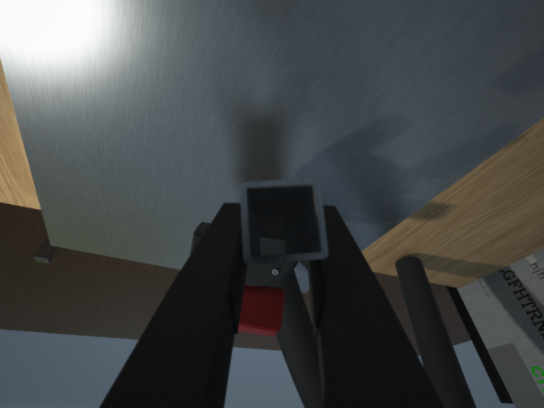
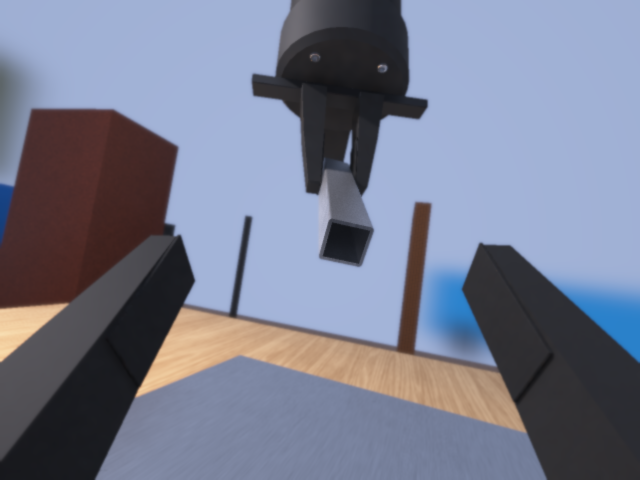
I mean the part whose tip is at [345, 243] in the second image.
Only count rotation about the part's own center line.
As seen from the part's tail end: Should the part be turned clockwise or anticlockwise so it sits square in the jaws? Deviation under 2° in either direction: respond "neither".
Clockwise

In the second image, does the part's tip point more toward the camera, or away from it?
Toward

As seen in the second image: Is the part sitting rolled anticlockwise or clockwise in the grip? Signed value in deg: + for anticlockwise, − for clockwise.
-6.2
